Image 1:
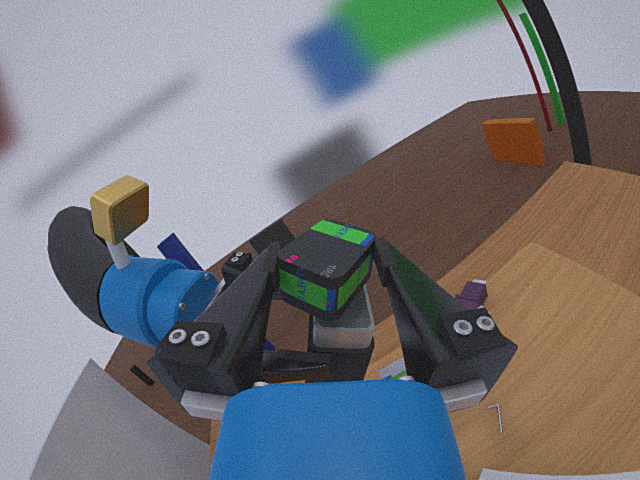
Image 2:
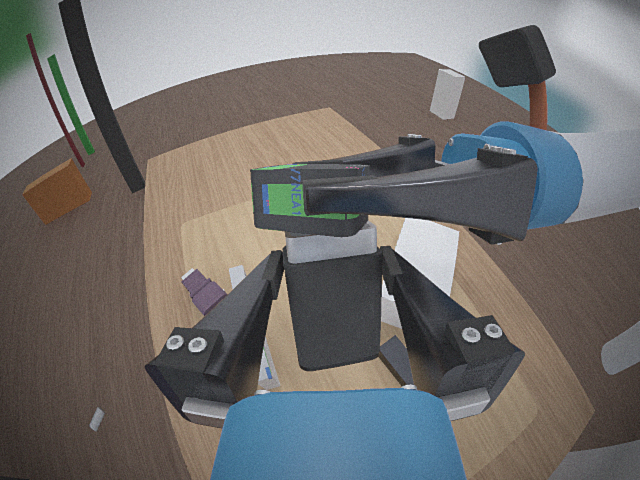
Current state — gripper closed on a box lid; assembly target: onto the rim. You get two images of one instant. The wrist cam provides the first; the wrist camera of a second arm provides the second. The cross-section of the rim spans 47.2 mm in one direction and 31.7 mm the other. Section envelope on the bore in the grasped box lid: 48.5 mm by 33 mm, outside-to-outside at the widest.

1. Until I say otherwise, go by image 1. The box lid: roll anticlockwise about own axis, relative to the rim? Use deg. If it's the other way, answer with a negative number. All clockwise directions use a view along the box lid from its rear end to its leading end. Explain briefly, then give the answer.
Across its leading end, its midline runs from (302, 274) to (356, 296)
Matched to the rim, that would run from (297, 284) to (359, 285)
So it's rolled about 31° clockwise
So: -31

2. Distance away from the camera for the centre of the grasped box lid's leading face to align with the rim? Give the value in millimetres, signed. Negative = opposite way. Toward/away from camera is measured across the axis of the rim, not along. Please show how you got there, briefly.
Image 1: leading end at (328, 284), rim at (342, 301)
Image 2: leading end at (312, 222), rim at (327, 225)
Let g be the gap along the axis, d the offset away from image 1's camera, and s the offset to the right in image 1
s ≈ -9.5 mm
In image 1 it looks 8.6 mm out along the axis: 0.77 g + 0.64 d + 0.03 s = 8.6
In image 2 it looks -7.7 mm across the axis (right is positive): -1.0 d - 0.05 s = -7.7
Solving: g = 4.7 mm, d = 8.2 mm
So: -8.2

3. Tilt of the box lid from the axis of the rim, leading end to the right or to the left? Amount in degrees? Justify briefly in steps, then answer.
Leading end at (328, 284)
20 mm back along its center line: (330, 256)
If it were straight, that would be at (331, 255)
The difference has a component of 1.2 px to the left
At about 1.83 px/mm, that's 1.2 / 1.83 = 0.7 mm
Its rear end leans asin(0.7 / 20) = 2° that way, so its leading end points to the right
So: right, 2 degrees

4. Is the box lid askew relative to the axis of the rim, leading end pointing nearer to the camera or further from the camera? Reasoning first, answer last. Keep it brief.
Leading end at (328, 284)
20 mm back along its center line: (330, 256)
If it were straight, that would be at (331, 255)
The difference has a component of 1.1 px nearer to the camera
At about 0.93 px/mm, that's 1.1 / 0.93 = 1.2 mm
Its rear end leans asin(1.2 / 20) = 3° that way, so its leading end points further from the camera
So: further

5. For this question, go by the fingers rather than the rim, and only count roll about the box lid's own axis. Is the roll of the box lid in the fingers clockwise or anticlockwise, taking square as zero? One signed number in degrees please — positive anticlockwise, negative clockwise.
-31
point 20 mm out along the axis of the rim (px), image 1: (347, 272)
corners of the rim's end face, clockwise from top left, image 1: (315, 276), (364, 279), (376, 332), (313, 330)
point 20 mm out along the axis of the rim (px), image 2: (325, 189)
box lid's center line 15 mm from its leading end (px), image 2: (311, 193)
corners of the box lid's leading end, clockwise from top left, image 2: (248, 227), (284, 211), (370, 218), (352, 239)
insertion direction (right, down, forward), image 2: [0.08, 0.95, 0.29]
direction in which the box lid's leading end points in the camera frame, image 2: [0.02, 0.95, 0.32]
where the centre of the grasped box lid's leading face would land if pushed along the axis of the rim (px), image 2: (313, 231)
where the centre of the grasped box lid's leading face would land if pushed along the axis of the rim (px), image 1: (327, 291)

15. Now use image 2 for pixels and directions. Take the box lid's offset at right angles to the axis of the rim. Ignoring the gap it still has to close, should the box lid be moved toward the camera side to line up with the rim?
No

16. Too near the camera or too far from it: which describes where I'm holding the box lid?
Too near the camera.
